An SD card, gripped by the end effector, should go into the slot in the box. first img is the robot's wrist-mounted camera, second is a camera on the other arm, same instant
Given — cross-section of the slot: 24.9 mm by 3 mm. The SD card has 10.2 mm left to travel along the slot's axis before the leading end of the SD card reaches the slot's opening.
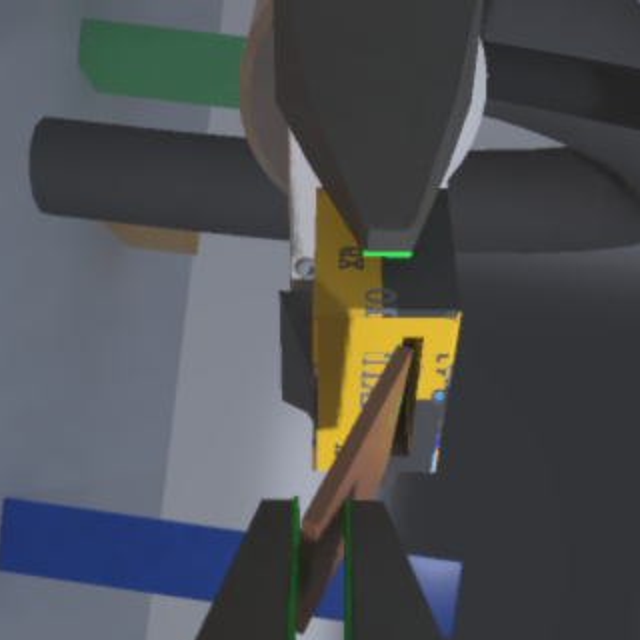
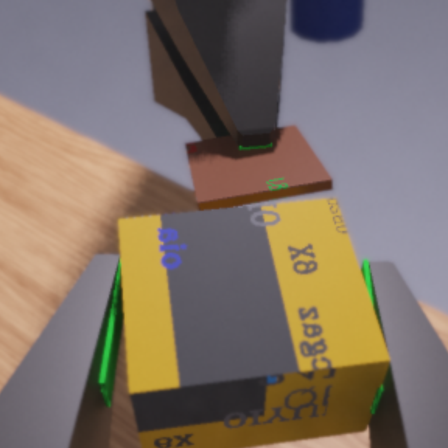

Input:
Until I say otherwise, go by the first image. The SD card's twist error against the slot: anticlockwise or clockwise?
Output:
The twist error is clockwise.
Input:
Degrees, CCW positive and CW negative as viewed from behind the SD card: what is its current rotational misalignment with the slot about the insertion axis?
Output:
-4.8°
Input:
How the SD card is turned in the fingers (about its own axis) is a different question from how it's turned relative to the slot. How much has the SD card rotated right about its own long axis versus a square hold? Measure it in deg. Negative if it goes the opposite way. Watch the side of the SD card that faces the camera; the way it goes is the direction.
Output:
+4.8
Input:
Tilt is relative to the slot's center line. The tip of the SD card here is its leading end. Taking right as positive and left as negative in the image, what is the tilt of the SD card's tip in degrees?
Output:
21.4°
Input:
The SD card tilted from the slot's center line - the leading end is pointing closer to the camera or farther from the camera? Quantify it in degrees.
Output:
Farther, 3.0°
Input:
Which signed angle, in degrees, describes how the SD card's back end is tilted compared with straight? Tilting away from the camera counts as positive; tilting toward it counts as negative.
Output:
-3.0°
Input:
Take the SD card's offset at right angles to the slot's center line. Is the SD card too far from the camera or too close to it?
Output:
Too close to the camera, by 8.1 mm.
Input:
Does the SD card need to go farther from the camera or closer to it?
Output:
Farther from the camera, by 8.1 mm.
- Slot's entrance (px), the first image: [406, 401]
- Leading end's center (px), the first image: [391, 411]
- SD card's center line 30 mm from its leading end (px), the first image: [308, 571]
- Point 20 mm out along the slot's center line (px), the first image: [412, 501]
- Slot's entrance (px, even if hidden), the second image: [230, 231]
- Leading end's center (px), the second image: [266, 196]
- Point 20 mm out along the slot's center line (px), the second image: [214, 149]
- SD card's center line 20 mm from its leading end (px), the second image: [249, 157]
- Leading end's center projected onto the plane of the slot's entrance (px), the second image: [276, 239]
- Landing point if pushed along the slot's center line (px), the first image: [389, 361]
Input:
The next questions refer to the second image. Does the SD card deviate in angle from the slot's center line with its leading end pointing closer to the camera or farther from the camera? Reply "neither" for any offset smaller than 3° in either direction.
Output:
Closer
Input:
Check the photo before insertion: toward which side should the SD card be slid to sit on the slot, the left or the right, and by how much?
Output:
The left, 7.2 mm
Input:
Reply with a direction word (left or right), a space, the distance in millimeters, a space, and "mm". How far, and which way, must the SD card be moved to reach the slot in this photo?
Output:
left 7.2 mm
